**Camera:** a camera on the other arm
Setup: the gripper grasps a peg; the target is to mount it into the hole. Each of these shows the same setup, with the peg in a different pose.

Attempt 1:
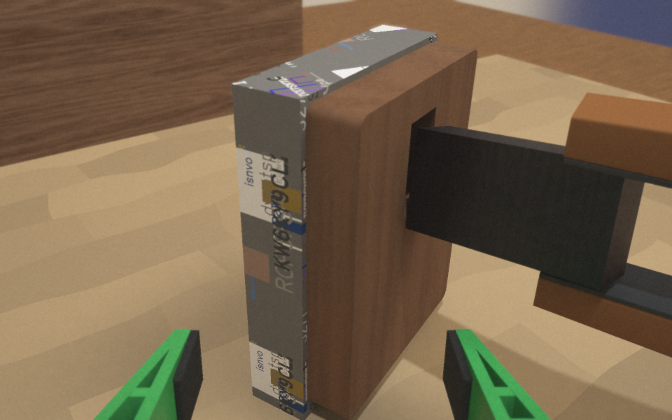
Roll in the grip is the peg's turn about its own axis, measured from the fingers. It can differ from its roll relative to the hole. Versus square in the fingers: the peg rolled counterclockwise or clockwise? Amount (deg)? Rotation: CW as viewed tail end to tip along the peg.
Clockwise, 18.9°

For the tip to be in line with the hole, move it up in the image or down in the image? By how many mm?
Up, 2.7 mm

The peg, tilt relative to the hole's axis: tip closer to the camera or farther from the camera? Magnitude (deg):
Farther, 12.9°

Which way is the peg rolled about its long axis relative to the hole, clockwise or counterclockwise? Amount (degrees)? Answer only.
Clockwise, 13.9°

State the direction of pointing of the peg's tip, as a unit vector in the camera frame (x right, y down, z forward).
[-0.73, -0.24, 0.64]

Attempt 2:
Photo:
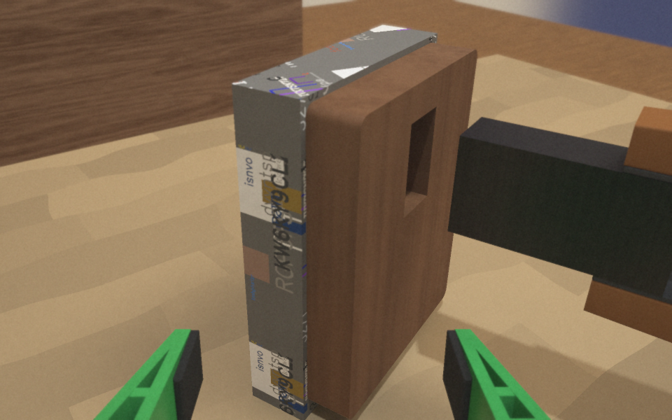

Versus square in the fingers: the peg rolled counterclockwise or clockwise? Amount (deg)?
0.0°

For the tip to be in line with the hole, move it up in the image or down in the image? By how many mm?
0.0 mm

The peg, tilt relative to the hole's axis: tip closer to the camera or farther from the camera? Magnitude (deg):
0.0°

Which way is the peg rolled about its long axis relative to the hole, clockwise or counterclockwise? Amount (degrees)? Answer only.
0.0°

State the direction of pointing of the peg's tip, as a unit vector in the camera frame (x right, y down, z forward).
[-0.85, -0.27, 0.45]

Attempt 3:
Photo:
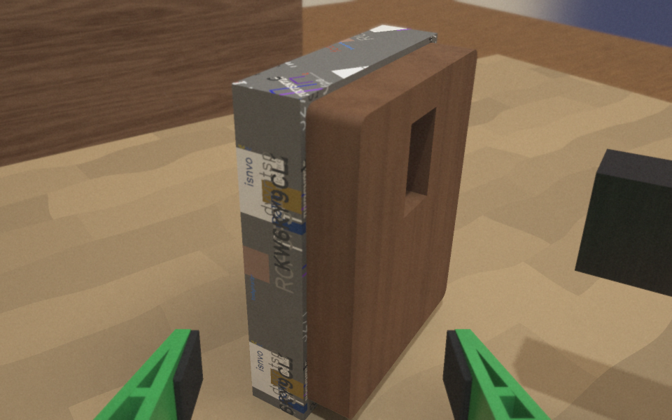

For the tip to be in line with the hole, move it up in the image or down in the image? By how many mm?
Up, 0.7 mm

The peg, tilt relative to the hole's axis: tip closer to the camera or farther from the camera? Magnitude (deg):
Closer, 0.6°

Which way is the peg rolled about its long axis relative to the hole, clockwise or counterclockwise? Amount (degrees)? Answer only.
Counterclockwise, 0.9°

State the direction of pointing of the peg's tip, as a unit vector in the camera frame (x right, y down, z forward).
[-0.87, -0.24, 0.44]

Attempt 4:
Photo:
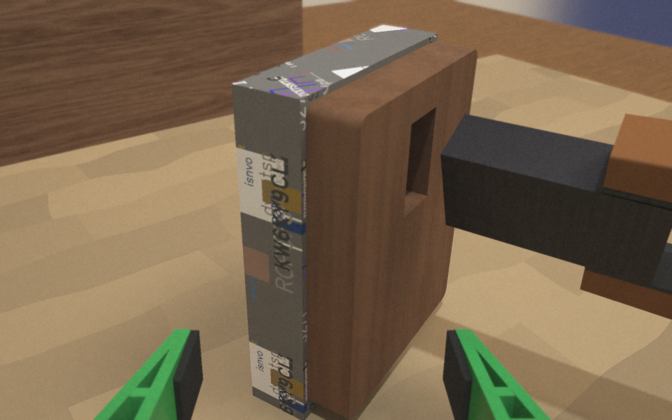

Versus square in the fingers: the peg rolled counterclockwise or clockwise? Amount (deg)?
0.0°

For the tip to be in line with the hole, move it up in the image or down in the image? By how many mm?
Down, 0.1 mm

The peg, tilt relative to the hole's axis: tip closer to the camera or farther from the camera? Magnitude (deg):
0.0°

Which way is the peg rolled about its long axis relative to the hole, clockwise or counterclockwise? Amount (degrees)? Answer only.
Counterclockwise, 22.4°

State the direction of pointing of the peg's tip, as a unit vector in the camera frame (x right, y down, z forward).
[-0.85, -0.27, 0.45]

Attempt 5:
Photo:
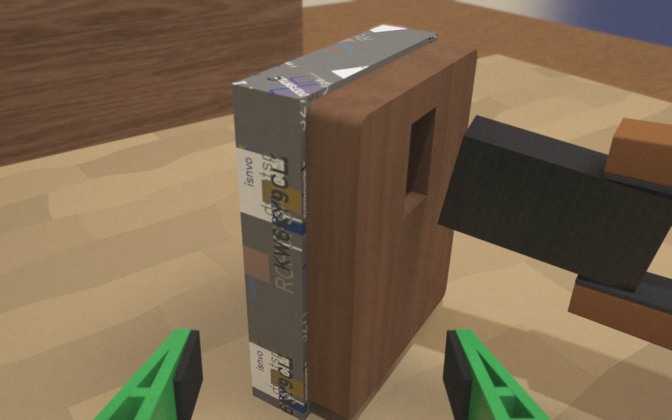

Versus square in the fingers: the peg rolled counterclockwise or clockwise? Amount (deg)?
Counterclockwise, 0.6°

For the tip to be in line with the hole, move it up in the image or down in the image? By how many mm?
Down, 0.6 mm

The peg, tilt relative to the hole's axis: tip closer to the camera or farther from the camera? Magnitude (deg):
Closer, 11.3°

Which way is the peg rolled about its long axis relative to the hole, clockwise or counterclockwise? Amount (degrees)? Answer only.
0.0°

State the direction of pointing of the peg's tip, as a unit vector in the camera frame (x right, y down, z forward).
[-0.91, -0.33, 0.26]

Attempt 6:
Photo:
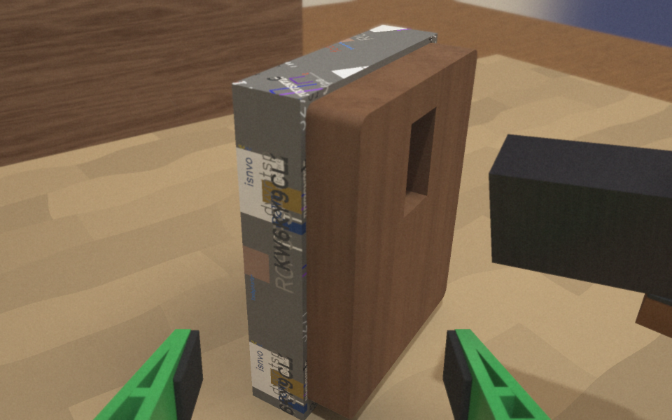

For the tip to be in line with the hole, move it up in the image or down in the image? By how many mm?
Up, 3.5 mm

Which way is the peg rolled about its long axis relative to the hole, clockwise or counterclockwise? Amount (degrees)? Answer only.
Counterclockwise, 14.4°

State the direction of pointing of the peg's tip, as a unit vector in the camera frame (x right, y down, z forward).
[-0.87, -0.16, 0.46]

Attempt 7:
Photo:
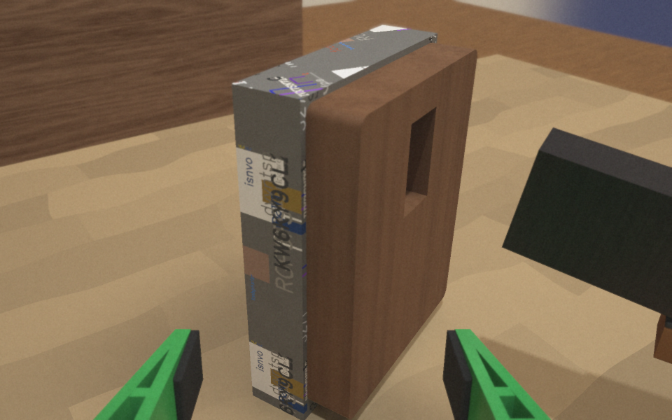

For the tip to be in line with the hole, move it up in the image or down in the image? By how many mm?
Down, 0.5 mm

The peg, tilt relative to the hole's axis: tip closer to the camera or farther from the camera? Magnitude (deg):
Closer, 6.4°

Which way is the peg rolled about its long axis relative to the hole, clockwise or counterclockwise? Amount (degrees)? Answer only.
0.0°

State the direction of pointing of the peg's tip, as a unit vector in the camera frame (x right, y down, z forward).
[-0.86, -0.38, 0.33]
